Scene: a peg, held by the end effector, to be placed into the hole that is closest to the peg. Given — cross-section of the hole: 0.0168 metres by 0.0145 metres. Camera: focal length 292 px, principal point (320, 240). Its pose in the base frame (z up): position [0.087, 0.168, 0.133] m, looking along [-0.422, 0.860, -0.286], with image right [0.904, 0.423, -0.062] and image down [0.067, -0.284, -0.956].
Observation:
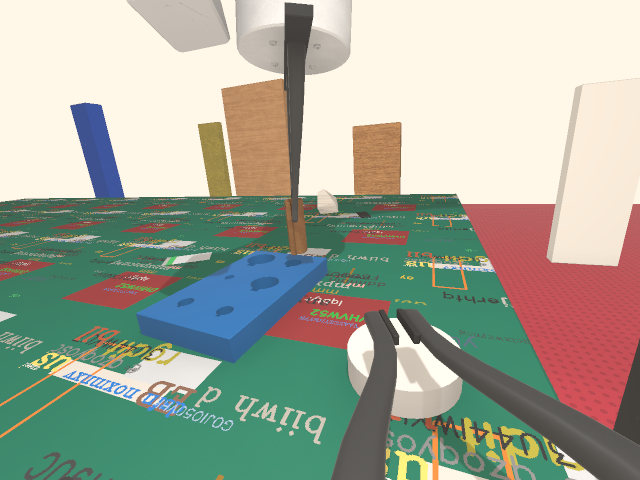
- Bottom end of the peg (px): (298, 251)
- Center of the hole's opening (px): (293, 262)
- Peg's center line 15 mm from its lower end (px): (297, 233)
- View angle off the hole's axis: 69 degrees
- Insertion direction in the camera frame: [0.06, 0.96, 0.29]
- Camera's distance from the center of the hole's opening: 24.2 cm
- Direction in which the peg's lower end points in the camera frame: [0.07, 0.94, 0.32]
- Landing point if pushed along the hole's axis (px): (299, 262)
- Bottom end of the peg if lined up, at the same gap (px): (292, 251)
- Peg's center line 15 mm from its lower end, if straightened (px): (297, 233)
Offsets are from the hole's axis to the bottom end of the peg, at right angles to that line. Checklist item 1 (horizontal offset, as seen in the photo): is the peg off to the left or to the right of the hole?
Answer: Right
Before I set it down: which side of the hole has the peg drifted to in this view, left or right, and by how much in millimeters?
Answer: Right, 5 millimeters
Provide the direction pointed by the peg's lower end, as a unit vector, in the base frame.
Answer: [-0.01, 0.04, -1.00]
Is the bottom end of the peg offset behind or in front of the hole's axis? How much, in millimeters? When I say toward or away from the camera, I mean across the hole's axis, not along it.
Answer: Can't tell exactly from this view: probably between 10 mm in front and 0 mm. I'd look again from closer, or from another side.
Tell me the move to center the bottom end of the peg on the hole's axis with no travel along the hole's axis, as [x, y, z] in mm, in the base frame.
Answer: [-5.3, -1.5, 0.0]
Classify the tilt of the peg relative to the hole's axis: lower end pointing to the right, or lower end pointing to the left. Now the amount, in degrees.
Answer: 1 degree right
